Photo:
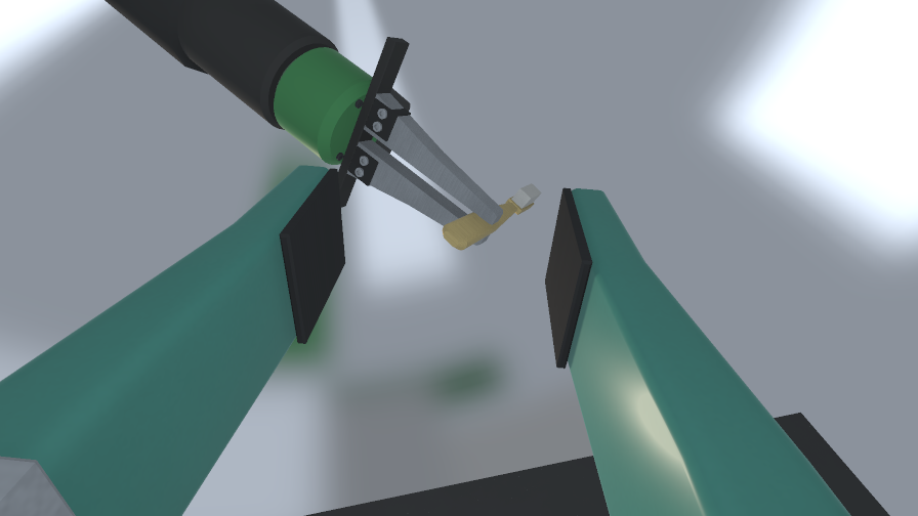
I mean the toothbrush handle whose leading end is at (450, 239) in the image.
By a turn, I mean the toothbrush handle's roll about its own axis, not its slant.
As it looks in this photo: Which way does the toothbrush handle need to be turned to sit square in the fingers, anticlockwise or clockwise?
Anticlockwise
